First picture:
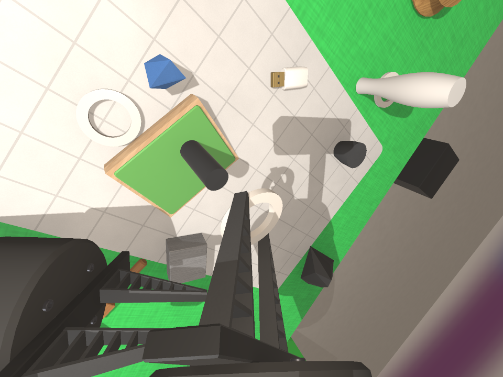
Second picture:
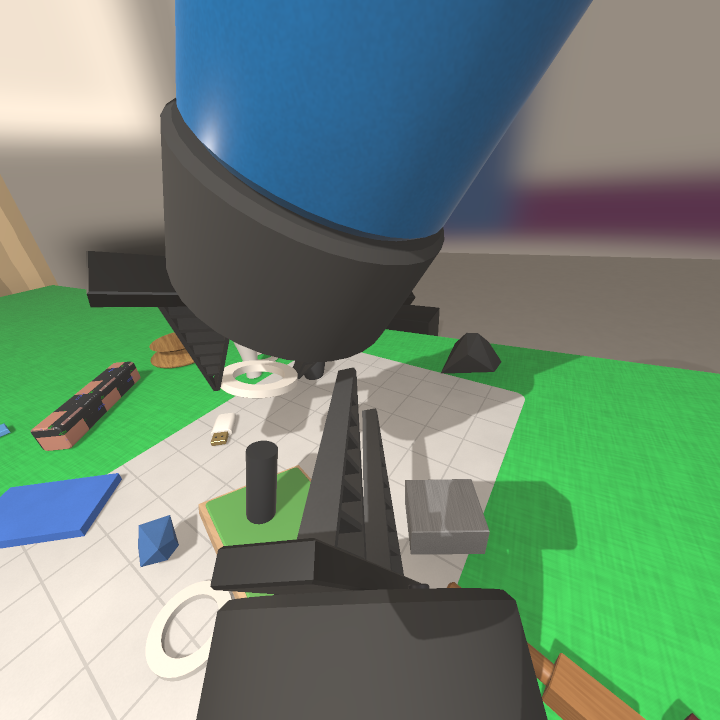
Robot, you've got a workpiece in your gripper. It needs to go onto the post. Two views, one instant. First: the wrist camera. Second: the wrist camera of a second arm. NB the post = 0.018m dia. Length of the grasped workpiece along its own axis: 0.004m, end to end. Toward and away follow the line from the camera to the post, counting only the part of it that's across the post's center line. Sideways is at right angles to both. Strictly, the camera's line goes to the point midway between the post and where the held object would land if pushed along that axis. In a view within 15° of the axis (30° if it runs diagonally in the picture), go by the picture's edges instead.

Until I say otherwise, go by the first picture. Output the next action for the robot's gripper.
It's lined up and straight, so slide it straight on.
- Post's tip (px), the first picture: (217, 179)
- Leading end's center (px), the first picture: (250, 217)
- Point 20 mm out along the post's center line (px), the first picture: (231, 195)
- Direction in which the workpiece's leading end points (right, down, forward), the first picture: [-0.55, -0.54, 0.63]
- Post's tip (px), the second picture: (262, 449)
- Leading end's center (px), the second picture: (259, 381)
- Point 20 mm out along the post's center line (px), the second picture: (262, 419)
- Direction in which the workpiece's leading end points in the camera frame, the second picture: [-0.12, 0.93, 0.34]
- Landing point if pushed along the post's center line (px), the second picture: (258, 450)
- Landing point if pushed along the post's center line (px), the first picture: (216, 178)
